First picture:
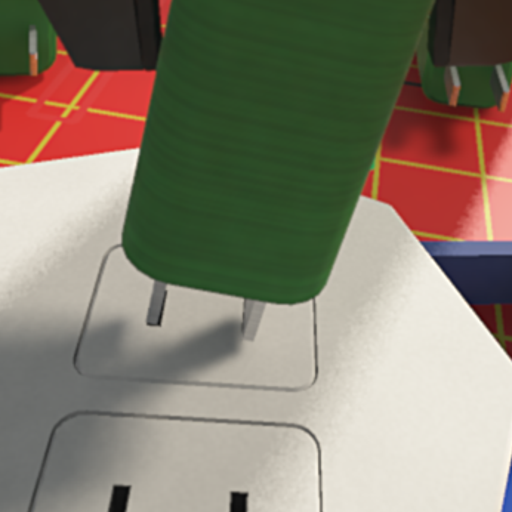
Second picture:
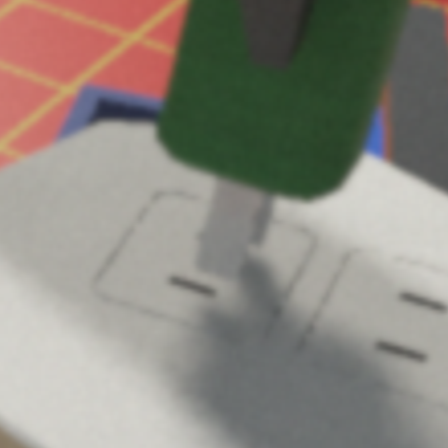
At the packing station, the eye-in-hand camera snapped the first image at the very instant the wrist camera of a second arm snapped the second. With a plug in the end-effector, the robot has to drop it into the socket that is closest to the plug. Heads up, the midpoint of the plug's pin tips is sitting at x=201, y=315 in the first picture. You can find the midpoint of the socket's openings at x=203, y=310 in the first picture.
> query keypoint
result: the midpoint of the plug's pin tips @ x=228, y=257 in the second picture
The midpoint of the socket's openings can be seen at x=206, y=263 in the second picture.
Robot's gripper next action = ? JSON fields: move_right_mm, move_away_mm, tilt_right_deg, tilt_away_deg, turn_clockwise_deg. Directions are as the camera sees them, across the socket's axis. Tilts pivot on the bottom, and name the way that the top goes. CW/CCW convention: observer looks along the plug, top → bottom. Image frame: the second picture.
{"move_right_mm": -2.9, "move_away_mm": 0.7, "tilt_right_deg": -4, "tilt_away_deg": -8, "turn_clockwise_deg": 0}
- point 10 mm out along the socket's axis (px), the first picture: x=208, y=254
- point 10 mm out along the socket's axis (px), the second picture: x=217, y=204
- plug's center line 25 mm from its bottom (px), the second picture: x=273, y=95
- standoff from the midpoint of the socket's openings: 2.1 mm
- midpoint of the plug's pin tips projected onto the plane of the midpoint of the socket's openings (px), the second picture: x=226, y=269
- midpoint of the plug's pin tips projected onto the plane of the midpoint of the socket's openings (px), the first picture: x=200, y=327
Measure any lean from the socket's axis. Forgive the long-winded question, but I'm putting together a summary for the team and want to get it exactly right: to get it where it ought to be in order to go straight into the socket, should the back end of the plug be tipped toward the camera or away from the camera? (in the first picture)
Away
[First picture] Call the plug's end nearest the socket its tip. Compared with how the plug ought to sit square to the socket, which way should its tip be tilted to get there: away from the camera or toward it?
Toward it
